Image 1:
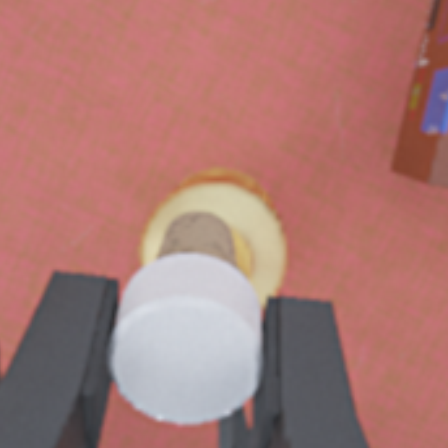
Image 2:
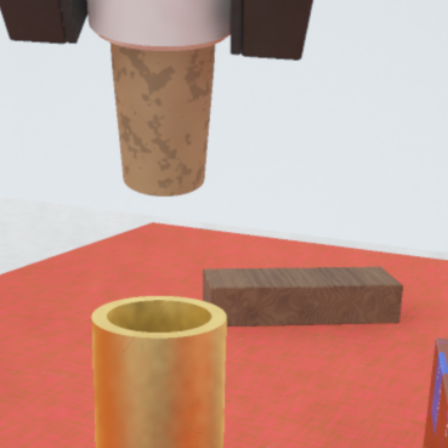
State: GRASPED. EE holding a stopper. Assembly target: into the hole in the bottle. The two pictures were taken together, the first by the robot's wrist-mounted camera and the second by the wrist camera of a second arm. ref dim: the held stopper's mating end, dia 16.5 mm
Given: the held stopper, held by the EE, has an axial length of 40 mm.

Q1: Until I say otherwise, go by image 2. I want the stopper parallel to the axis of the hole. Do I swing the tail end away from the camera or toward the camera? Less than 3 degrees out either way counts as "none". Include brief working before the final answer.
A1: If it were straight, the stopper would be seen about 81° from end-on
It's seen about 64° from end-on
Its tail end leans 81 - 64 = 17° toward the camera, so its tip points away from the camera
Answer: Away

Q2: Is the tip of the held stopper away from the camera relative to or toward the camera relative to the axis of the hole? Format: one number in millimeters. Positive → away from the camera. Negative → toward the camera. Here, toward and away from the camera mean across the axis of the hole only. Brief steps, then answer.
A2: Image 2: tip at (164, 178), hole at (159, 315)
Image 1: tip at (198, 243), hole at (204, 298)
Let g be the gap along the axis, d the offset away from image 2's camera, and s the offset to the right in image 2
s ≈ 0.8 mm
In image 2 it looks 24.0 mm out along the axis: 0.95 g + 0.31 d = 24.0
In image 1 it looks -10.5 mm out along the axis: 0.26 g - 0.93 d - 0.25 s = -10.5
Solving: g = 19.8 mm, d = 16.6 mm
Answer: +16.6
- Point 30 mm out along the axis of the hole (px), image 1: (195, 339)
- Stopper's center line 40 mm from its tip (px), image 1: (184, 367)
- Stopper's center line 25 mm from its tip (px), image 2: (162, 31)
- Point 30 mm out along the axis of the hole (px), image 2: (158, 128)
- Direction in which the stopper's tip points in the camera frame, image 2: [-0.03, 0.80, 0.60]
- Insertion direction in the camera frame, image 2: [-0.02, 0.94, 0.35]
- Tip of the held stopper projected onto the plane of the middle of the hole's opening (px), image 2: (164, 287)
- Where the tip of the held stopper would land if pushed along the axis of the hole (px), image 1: (204, 227)
